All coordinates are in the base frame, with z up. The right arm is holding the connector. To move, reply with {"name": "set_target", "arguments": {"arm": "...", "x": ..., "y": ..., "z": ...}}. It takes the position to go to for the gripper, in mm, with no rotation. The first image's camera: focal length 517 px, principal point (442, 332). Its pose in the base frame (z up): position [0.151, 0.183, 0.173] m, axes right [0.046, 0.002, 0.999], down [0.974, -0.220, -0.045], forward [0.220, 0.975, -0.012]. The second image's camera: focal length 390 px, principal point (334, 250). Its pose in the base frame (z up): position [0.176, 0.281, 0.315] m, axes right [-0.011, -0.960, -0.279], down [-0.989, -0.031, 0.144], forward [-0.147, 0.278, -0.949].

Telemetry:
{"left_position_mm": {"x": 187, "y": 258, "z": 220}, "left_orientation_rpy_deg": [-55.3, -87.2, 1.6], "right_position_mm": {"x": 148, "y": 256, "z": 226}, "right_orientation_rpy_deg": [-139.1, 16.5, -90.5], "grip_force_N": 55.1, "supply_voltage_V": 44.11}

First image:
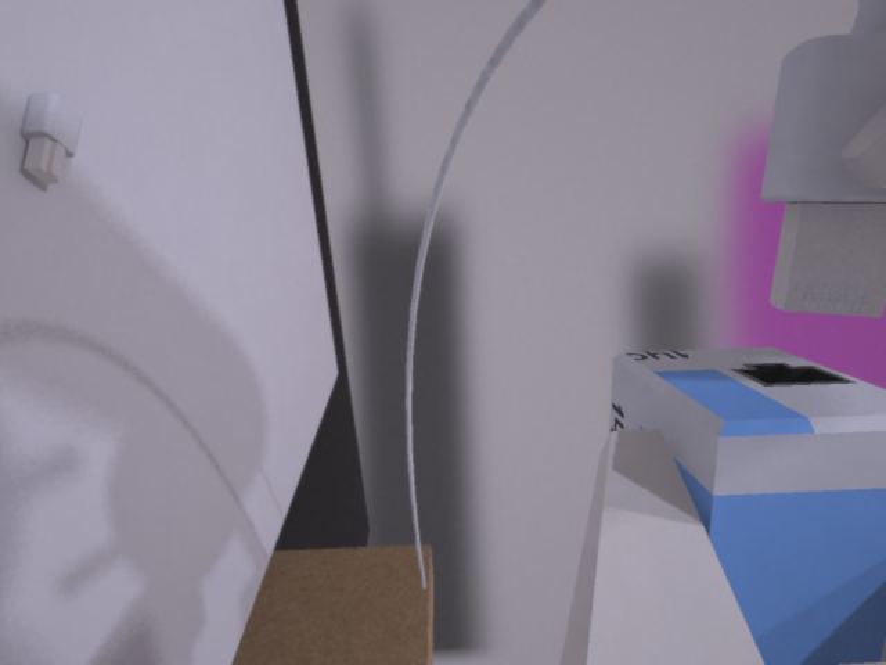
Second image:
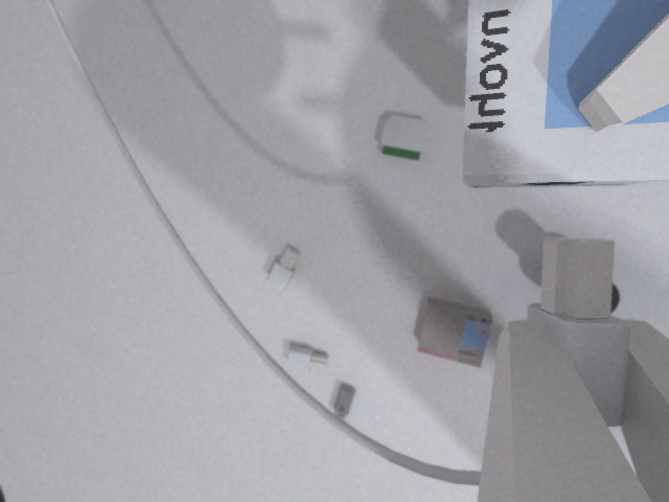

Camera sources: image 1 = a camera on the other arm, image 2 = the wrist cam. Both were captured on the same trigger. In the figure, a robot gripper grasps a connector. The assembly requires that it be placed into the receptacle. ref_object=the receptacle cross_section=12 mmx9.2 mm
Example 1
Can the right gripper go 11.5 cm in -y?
{"name": "set_target", "arguments": {"arm": "right", "x": 148, "y": 141, "z": 226}}
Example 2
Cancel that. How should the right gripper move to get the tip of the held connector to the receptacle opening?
{"name": "set_target", "arguments": {"arm": "right", "x": 159, "y": 260, "z": 225}}
